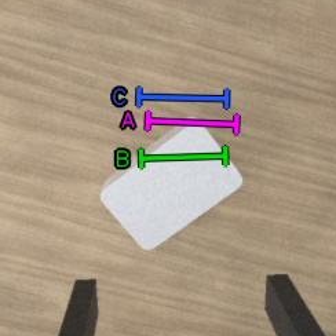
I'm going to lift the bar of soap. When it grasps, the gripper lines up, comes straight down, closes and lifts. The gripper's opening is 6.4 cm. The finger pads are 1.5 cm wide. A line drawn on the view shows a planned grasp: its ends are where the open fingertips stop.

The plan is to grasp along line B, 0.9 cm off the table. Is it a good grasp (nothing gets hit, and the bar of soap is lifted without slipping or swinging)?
No
